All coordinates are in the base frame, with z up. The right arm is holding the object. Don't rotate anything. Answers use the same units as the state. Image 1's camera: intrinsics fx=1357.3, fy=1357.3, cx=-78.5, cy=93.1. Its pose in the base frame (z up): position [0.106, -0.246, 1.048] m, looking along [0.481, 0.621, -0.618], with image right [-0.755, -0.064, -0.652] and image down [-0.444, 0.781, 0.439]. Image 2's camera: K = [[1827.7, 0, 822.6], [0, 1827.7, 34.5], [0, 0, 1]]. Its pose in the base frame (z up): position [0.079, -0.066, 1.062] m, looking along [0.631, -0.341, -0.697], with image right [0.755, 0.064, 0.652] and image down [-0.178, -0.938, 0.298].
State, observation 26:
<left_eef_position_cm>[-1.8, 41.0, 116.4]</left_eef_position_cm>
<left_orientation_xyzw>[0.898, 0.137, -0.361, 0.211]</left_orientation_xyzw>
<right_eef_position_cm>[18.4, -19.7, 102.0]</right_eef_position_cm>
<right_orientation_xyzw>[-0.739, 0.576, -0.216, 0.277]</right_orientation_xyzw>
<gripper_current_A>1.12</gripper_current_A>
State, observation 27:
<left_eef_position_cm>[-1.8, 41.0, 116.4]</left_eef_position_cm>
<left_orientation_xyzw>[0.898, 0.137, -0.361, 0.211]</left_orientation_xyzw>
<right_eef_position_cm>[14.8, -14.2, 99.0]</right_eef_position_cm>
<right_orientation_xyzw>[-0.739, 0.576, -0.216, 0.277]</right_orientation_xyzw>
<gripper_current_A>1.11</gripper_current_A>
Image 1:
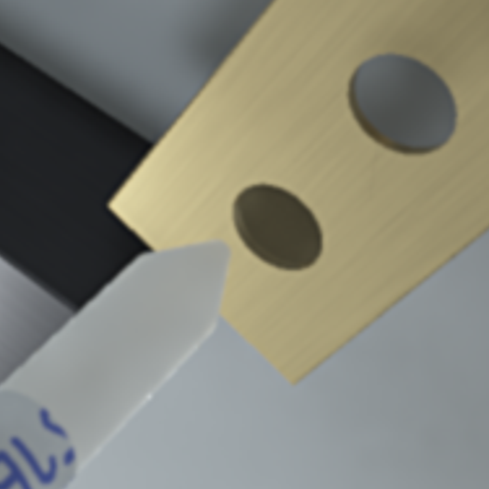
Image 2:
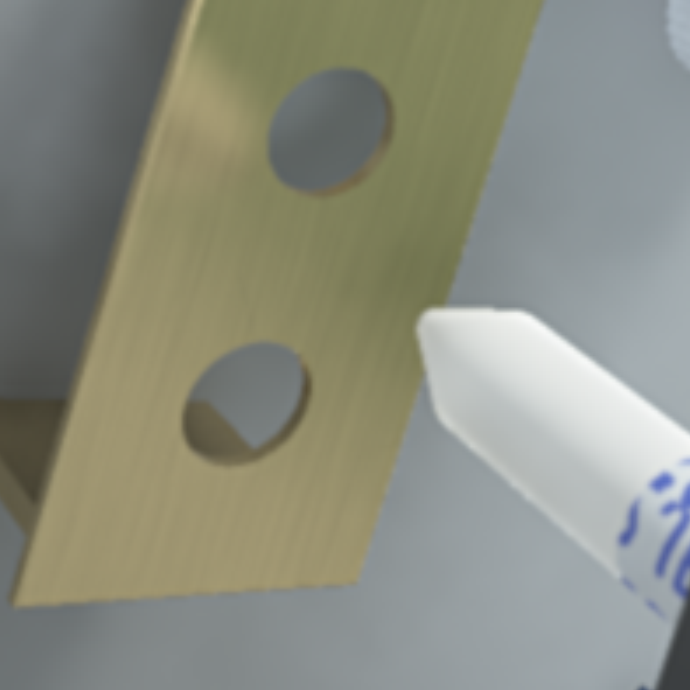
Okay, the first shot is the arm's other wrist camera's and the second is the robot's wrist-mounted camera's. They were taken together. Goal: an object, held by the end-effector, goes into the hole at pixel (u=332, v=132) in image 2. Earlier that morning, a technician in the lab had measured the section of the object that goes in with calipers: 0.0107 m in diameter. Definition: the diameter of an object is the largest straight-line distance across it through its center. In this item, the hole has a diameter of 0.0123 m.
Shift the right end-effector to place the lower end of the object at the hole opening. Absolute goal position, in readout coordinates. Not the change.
[14.9, -13.2, 97.1]
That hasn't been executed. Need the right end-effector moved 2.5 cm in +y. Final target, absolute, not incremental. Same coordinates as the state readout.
[14.8, -11.7, 99.0]
